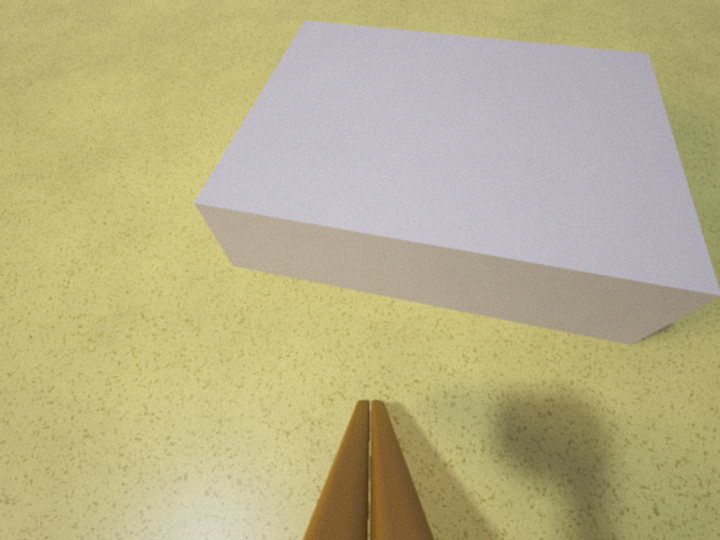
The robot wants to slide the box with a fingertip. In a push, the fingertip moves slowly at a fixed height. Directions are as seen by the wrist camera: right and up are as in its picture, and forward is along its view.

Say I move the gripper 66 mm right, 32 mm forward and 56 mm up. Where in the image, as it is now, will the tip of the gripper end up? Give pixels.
(524, 246)

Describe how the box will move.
It slides, and turns counterclockwise by about 15° (seen from above).
